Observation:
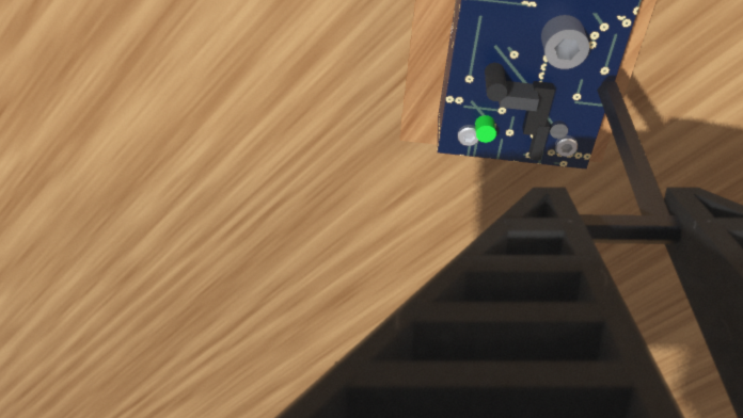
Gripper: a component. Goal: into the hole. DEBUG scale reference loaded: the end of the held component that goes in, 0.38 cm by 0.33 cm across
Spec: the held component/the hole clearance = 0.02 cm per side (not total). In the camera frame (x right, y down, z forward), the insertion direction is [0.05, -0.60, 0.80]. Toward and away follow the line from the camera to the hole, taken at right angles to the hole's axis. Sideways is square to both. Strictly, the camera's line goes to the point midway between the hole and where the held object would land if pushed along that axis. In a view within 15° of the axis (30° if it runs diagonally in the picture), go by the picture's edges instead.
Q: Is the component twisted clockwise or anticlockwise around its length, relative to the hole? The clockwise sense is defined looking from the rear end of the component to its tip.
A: anticlockwise

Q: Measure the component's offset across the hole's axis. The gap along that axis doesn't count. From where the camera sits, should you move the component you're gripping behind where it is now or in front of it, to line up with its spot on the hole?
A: In front

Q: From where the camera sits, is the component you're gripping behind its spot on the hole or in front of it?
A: Behind

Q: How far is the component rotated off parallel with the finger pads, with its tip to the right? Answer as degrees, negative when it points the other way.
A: 1

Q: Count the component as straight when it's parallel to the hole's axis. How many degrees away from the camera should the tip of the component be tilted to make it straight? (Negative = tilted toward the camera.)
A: 3°

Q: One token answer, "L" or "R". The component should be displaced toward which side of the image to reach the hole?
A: L

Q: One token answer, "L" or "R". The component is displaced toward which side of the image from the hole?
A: R

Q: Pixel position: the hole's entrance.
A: (567, 49)

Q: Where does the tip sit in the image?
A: (608, 89)

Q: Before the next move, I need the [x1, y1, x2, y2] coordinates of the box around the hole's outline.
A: [554, 39, 579, 59]

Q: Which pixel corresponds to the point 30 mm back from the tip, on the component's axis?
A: (654, 210)

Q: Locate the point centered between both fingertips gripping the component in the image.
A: (612, 207)

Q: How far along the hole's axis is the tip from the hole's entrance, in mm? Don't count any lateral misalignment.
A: 3 mm

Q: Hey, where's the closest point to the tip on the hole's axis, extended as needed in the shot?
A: (569, 57)

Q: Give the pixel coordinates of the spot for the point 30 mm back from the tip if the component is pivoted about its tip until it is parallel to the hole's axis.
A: (649, 203)

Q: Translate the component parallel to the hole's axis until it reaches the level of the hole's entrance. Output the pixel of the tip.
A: (604, 80)
